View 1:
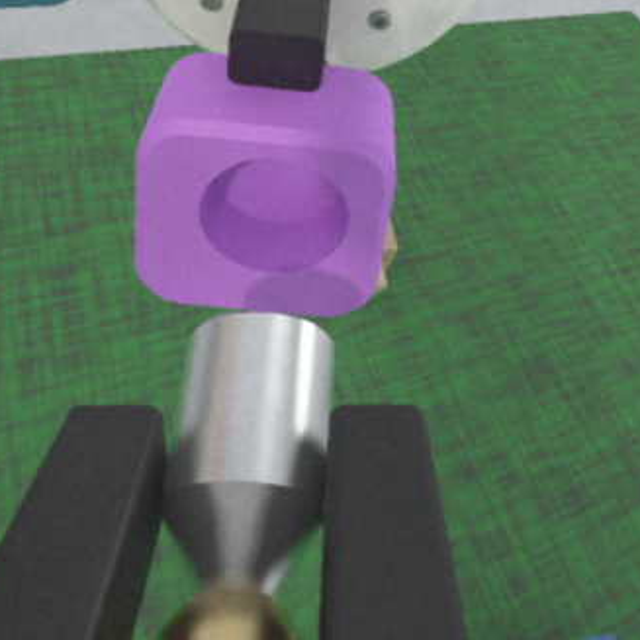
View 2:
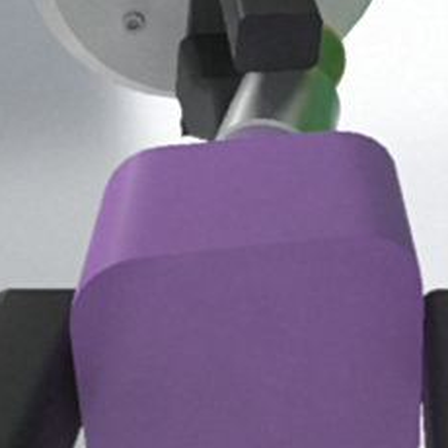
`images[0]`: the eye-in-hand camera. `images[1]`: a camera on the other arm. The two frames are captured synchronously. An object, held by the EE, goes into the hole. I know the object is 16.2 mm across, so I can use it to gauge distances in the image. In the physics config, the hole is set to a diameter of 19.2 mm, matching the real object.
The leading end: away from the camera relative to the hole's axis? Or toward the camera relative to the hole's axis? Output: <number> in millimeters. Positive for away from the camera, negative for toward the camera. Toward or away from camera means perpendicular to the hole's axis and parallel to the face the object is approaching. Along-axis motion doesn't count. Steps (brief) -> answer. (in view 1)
View 1: leading end at (262, 344), hole at (274, 217)
View 2: leading end at (265, 174), hole at (235, 267)
Let g be the gap along the axis, d the offset away from view 1's camera, and s the offset to the right in view 1
s ≈ 0.8 mm
In view 1 it looks 13.3 mm out along the axis: 0.7 g + 0.71 d = 13.3
In view 2 it looks 3.5 mm across the axis (right is positive): 0.99 d + 0.11 s = 3.5
Solving: g = 15.5 mm, d = 3.4 mm
Answer: 3.4

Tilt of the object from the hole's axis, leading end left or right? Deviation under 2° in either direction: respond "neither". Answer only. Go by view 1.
neither

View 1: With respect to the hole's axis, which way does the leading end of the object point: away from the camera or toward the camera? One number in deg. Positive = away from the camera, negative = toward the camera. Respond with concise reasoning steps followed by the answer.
Leading end at (262, 344)
20 mm back along its center line: (237, 570)
If it were straight, that would be at (235, 547)
The difference has a component of 29.5 px away from the camera
At about 6.49 px/mm, that's 29.5 / 6.49 = 4.5 mm
Its rear end leans asin(4.5 / 20) = 13° that way, so its leading end points toward the camera
Answer: -13
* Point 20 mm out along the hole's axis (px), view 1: (253, 360)
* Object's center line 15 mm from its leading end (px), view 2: (288, 107)
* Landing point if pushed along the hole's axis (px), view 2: (265, 269)
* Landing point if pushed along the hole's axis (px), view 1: (277, 238)

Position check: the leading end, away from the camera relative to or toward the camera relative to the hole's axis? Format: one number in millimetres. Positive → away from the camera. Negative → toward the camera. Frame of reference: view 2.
0.5

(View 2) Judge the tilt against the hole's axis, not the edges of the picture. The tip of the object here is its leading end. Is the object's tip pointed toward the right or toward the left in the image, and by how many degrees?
Toward the left, 13°

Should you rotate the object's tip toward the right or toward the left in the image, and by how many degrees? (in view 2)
Toward the right, 13°
